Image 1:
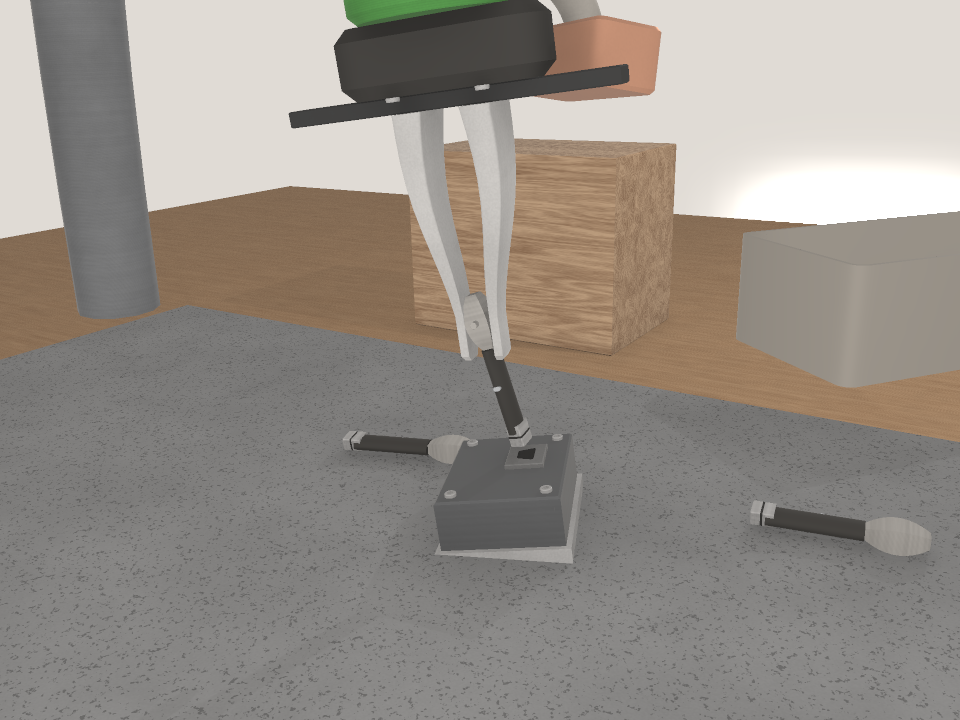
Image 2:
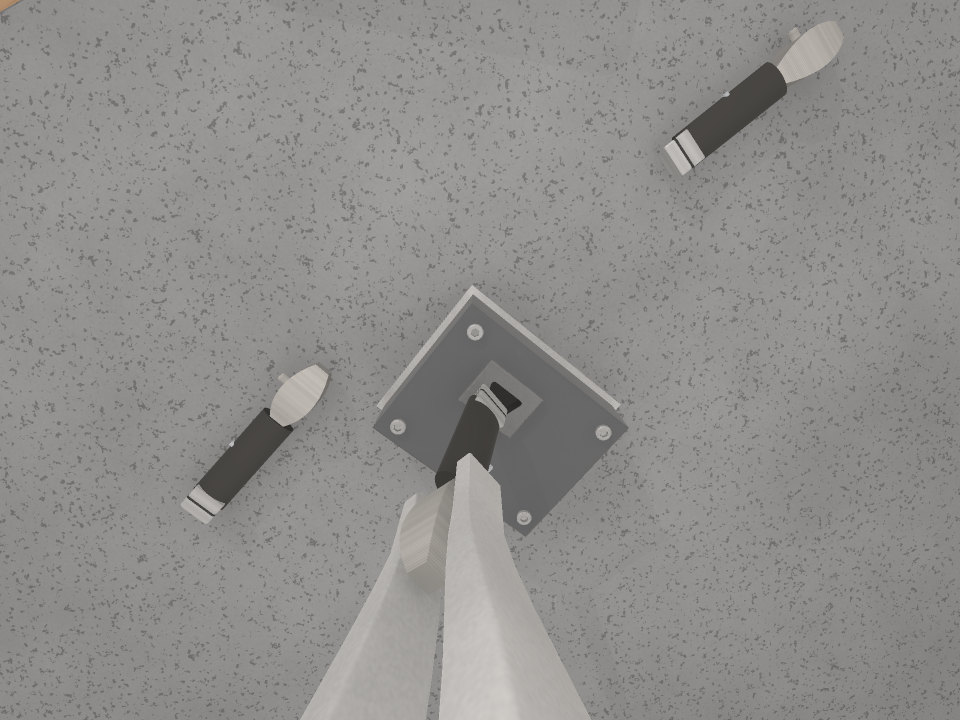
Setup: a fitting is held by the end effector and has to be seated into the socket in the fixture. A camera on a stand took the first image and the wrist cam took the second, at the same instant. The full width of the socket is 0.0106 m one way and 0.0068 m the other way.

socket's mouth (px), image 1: (526, 454)
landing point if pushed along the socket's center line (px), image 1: (522, 450)

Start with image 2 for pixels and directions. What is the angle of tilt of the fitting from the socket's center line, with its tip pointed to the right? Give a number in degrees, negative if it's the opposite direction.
10

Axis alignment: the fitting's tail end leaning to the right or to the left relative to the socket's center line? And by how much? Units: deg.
left, 10 degrees

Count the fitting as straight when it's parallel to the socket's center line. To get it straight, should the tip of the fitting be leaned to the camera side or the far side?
Lean it 5° to the far side.
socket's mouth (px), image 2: (500, 400)

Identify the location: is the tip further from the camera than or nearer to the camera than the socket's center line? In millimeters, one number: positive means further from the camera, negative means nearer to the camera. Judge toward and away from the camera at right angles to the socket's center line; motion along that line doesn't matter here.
-0.9

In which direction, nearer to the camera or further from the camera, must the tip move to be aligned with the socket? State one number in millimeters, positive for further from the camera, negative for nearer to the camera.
0.9
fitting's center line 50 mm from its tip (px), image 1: (482, 323)
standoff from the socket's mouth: 3.4 mm
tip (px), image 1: (521, 442)
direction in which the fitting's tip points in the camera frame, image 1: [0.31, 0.93, 0.20]
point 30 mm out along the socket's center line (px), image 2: (506, 447)
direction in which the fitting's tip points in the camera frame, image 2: [0.16, -0.35, 0.92]
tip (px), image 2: (487, 402)
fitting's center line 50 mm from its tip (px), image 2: (445, 526)

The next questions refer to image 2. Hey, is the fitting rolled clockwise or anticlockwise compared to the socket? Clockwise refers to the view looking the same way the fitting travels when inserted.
clockwise
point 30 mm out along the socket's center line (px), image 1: (516, 382)
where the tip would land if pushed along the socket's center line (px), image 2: (487, 398)

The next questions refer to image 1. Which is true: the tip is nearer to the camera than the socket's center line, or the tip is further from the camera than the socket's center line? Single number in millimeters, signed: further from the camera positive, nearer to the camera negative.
3.6
